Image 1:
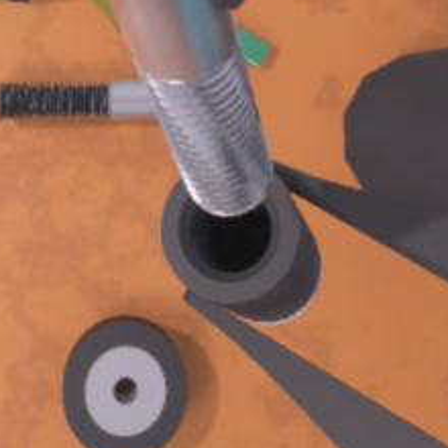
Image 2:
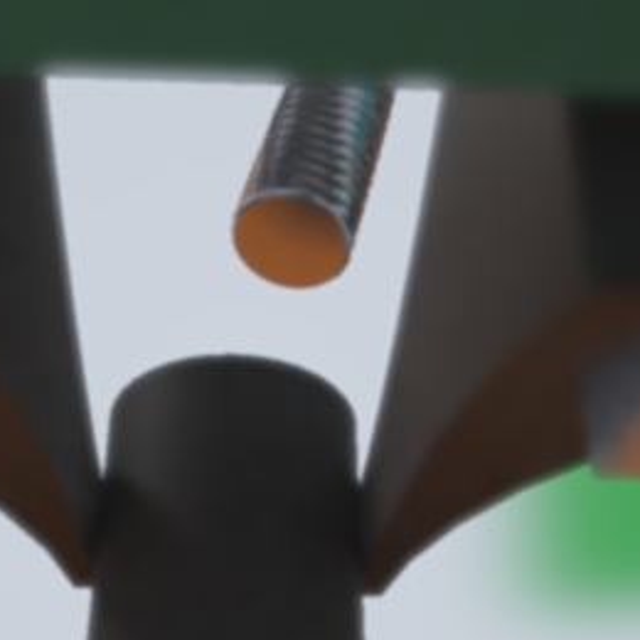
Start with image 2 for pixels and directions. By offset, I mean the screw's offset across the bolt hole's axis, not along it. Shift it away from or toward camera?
Away

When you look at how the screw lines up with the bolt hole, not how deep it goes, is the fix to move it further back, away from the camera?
Yes

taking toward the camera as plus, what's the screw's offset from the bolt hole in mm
+2 mm

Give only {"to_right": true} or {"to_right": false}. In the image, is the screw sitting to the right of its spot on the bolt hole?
{"to_right": true}

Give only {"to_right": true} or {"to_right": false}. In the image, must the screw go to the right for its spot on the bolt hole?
{"to_right": false}

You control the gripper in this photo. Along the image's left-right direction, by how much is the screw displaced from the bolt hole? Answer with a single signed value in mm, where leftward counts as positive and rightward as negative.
-6 mm

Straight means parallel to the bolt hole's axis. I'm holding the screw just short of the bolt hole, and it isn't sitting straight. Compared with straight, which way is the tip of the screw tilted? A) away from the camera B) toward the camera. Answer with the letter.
B

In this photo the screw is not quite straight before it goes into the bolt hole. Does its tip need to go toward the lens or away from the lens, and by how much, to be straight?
Away from the lens, 7°

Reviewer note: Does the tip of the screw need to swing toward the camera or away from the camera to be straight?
The tip needs to swing 7° away from the camera.

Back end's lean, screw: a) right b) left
a
